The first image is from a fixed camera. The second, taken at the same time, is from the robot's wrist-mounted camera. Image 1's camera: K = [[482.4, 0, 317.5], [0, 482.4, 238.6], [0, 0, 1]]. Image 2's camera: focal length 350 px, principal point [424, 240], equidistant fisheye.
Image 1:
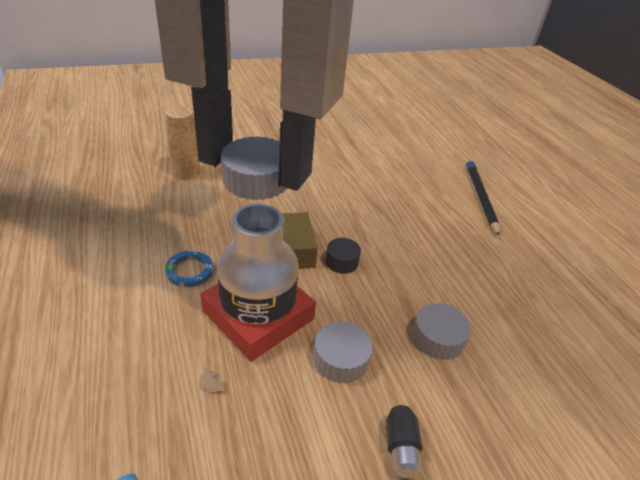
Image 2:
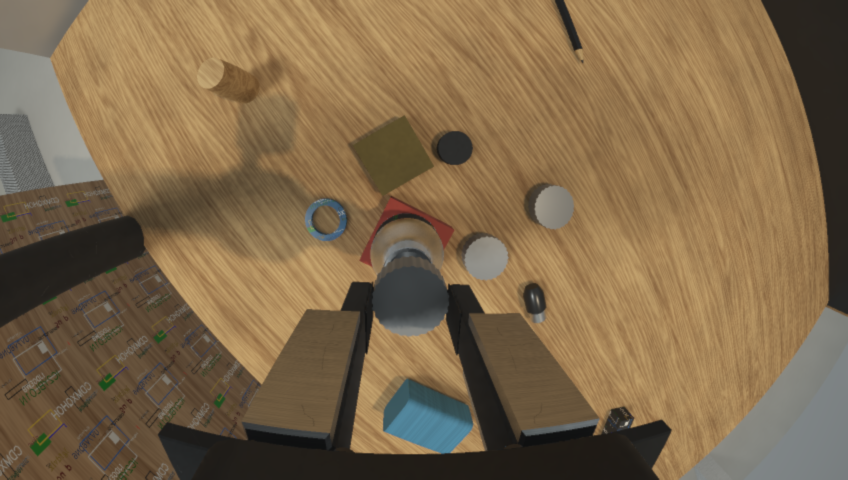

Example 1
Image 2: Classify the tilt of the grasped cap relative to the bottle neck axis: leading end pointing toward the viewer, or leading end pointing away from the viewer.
toward
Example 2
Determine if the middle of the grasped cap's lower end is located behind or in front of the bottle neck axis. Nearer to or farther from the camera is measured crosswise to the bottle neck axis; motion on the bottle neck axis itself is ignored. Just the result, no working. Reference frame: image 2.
behind
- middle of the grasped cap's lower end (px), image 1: [257, 179]
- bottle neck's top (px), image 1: [258, 218]
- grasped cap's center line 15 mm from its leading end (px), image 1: [256, 156]
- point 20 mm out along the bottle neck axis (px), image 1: [257, 191]
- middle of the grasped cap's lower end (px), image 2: [409, 290]
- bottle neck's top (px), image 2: [408, 272]
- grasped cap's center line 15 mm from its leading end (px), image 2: [410, 301]
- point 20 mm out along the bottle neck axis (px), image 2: [409, 282]
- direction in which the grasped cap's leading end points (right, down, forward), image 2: [-0.07, -0.25, 0.97]
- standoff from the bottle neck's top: 29 mm
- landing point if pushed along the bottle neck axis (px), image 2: [408, 273]
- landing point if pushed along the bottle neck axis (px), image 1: [257, 219]
